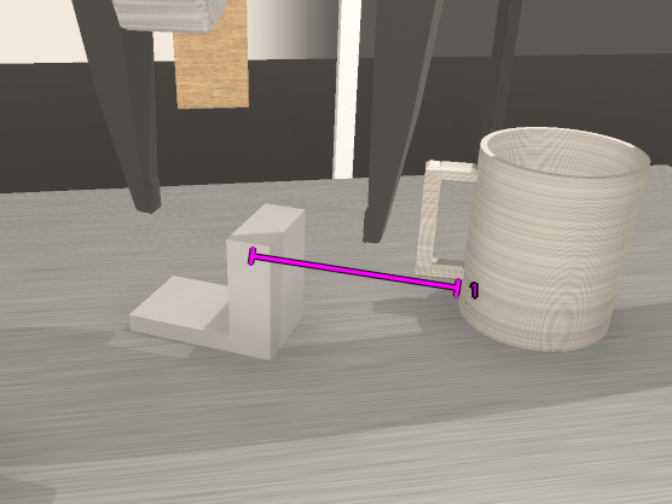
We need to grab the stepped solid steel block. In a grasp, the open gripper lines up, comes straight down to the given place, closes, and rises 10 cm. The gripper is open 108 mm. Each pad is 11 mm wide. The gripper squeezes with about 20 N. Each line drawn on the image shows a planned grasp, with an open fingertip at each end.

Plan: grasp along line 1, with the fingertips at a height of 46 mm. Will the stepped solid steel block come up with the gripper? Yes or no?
No
